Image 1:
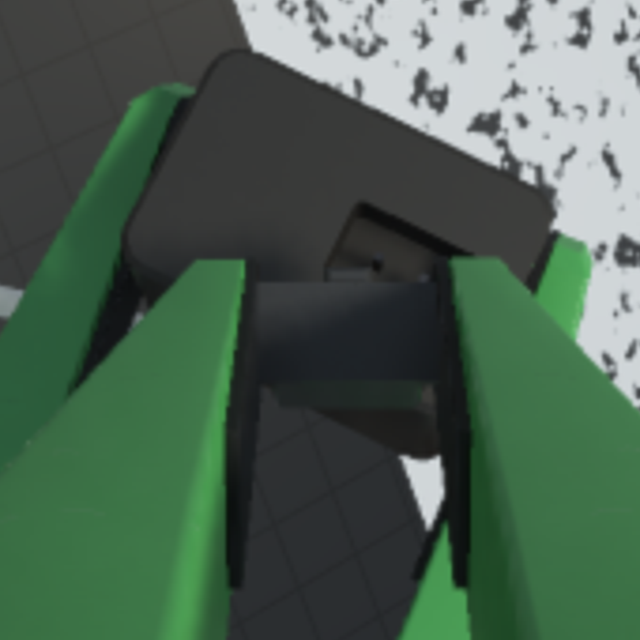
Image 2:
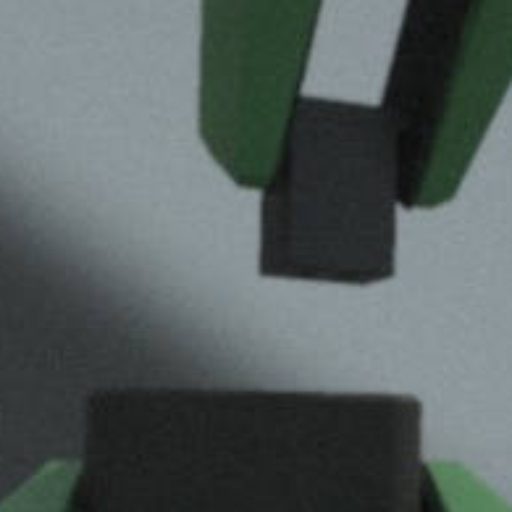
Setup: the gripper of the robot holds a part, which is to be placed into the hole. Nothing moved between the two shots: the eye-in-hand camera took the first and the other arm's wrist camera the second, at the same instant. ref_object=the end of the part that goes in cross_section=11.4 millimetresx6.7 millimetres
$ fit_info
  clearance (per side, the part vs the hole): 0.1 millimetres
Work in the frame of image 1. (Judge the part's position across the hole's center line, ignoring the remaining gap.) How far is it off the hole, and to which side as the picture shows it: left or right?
4.5 mm to the left

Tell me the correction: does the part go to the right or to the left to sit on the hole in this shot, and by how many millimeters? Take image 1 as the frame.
To the right, 4.5 millimeters
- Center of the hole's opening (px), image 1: x=401, y=263
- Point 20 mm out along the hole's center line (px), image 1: x=407, y=209
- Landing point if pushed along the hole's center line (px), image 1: x=347, y=386

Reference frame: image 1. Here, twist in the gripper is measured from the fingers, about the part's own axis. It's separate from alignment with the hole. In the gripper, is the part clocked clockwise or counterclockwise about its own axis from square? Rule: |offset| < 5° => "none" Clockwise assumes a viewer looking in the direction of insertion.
none

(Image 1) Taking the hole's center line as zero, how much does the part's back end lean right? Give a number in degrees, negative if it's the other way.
0
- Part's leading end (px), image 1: x=347, y=366

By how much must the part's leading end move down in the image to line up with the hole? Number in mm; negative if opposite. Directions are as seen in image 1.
-10.4

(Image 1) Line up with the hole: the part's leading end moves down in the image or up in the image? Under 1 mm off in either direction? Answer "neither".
Up

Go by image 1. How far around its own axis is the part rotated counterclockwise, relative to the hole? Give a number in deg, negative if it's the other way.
27
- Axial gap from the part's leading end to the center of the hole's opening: 10.6 mm
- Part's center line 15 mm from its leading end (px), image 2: x=330, y=116
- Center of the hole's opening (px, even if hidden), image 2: x=320, y=399
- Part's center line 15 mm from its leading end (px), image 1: x=347, y=332
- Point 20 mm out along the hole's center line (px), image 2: x=325, y=201
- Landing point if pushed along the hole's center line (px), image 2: x=323, y=390
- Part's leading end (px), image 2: x=326, y=277
